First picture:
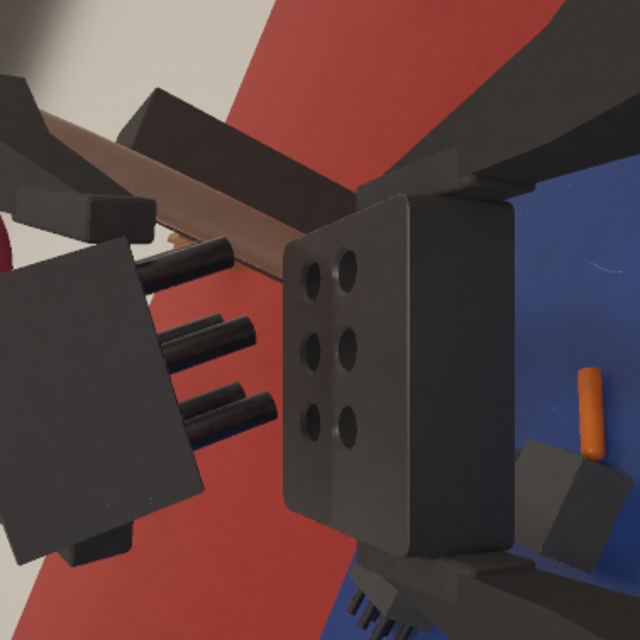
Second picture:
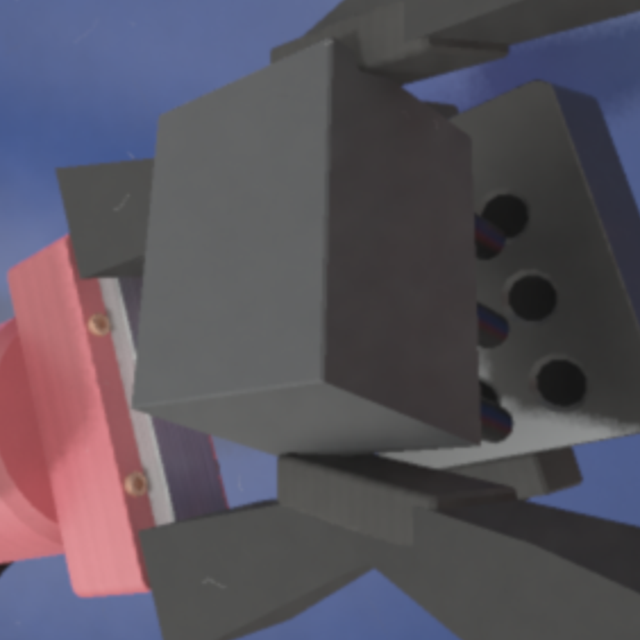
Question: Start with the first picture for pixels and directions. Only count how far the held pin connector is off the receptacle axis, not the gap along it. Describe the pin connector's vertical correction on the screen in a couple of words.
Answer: Move it down

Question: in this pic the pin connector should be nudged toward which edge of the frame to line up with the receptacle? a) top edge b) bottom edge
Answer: b

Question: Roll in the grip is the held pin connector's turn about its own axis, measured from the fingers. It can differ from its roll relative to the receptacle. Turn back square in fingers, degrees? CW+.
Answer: +11.4°

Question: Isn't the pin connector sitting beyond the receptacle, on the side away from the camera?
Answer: Yes

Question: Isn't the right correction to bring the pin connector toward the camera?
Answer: Yes

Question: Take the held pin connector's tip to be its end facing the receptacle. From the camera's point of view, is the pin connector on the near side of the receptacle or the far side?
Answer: The far side.

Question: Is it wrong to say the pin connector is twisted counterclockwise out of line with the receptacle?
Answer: Yes

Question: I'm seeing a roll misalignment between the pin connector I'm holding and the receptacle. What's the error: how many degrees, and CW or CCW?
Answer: 6.8° CW

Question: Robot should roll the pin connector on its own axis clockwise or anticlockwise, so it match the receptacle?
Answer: anticlockwise

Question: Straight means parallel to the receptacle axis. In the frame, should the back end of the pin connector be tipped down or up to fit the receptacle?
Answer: up

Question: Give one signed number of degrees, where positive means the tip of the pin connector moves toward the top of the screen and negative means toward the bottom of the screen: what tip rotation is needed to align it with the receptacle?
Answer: -19.1
